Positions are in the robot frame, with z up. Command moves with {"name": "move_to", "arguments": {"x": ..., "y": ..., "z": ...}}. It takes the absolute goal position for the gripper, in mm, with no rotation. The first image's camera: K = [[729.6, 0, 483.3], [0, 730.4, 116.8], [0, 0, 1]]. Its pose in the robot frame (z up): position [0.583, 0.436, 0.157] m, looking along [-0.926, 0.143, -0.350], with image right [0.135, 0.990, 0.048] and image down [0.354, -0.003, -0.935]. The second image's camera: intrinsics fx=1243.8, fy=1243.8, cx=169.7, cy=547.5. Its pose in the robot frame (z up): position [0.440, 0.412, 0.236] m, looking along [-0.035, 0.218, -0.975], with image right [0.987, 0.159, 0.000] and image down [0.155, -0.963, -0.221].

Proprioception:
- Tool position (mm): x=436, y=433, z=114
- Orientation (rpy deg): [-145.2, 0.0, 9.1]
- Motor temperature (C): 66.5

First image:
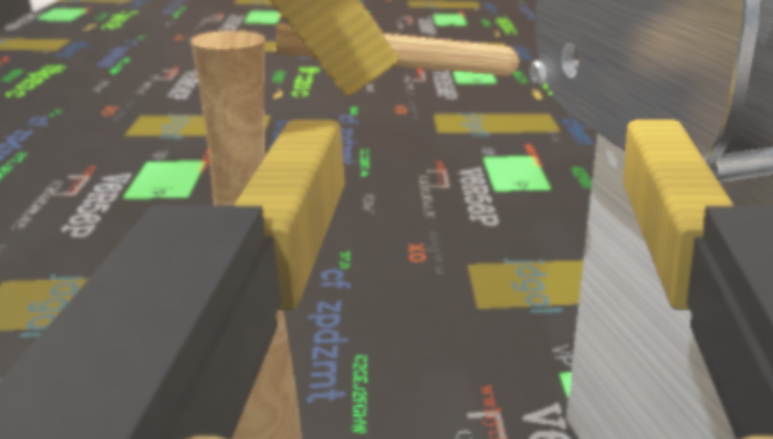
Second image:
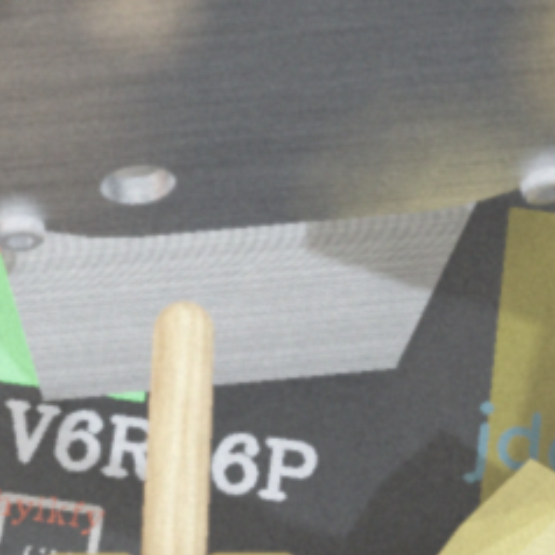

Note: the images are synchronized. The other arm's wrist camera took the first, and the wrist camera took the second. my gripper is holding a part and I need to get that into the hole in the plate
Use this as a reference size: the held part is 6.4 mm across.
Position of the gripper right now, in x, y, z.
x=436, y=433, z=114
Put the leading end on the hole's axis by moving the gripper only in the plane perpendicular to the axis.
{"name": "move_to", "arguments": {"x": 433, "y": 432, "z": 113}}
